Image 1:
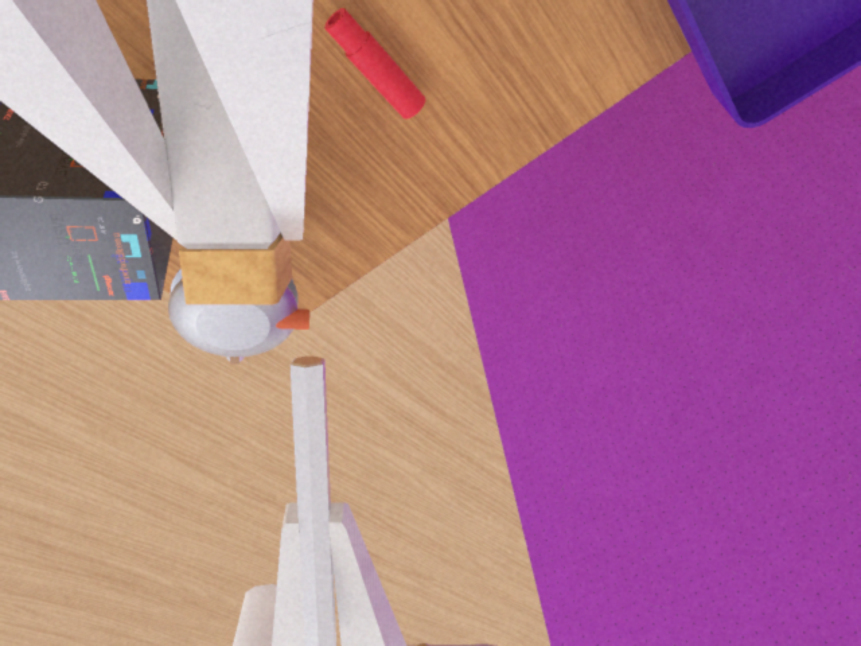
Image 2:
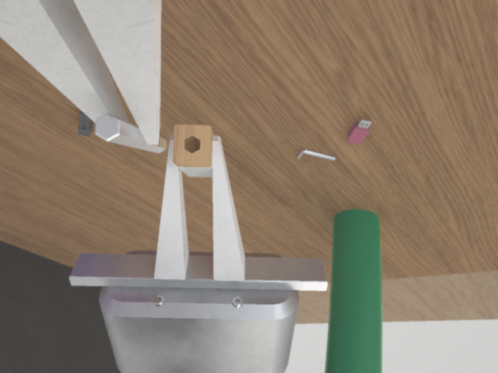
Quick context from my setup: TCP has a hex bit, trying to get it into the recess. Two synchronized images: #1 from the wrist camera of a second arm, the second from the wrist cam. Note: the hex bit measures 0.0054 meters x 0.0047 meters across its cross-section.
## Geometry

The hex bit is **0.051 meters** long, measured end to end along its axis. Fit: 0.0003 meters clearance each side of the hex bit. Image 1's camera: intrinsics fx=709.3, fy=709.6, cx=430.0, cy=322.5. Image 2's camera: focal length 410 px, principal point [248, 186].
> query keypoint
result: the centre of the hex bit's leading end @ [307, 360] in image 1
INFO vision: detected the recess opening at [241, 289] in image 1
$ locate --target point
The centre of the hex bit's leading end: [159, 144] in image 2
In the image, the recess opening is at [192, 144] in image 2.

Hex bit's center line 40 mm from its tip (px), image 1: [318, 599]
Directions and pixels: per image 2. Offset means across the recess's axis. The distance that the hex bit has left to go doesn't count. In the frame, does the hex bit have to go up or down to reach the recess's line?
It has to go up in the frame.
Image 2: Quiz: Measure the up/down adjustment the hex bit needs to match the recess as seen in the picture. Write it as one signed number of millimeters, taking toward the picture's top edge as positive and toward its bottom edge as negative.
+2.0 mm
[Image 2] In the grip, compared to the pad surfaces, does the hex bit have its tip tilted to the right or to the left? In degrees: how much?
0 degrees
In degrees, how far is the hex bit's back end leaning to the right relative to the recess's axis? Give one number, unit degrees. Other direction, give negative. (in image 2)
0
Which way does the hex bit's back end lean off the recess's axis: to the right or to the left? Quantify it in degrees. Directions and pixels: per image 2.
0 degrees
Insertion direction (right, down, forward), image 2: [-0.03, 0.08, 1.00]
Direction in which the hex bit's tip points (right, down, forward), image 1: [0.00, -0.97, -0.24]
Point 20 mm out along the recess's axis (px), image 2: [184, 131]
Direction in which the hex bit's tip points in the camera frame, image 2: [-0.02, -0.04, 1.00]
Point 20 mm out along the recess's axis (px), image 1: [253, 412]
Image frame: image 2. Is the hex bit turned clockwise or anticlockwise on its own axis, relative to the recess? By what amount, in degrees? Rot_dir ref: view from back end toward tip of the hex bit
0 degrees
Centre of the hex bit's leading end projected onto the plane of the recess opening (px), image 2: [164, 150]
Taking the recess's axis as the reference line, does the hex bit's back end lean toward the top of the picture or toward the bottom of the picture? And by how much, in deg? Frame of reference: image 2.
Down, 7 degrees
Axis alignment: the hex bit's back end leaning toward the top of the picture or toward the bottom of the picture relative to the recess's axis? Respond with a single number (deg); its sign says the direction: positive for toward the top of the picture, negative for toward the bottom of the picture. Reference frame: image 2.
-7
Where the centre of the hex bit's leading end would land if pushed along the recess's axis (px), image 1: [303, 293]
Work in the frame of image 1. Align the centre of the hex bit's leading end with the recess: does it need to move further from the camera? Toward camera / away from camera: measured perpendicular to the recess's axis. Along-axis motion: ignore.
Yes
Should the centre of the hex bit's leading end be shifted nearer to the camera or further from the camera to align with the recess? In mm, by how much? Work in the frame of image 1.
Further, 4.1 mm
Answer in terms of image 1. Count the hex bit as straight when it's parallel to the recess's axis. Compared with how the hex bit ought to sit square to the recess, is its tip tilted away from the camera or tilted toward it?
Away from the camera
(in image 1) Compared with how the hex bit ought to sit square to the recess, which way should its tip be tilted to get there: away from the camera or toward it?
Toward it
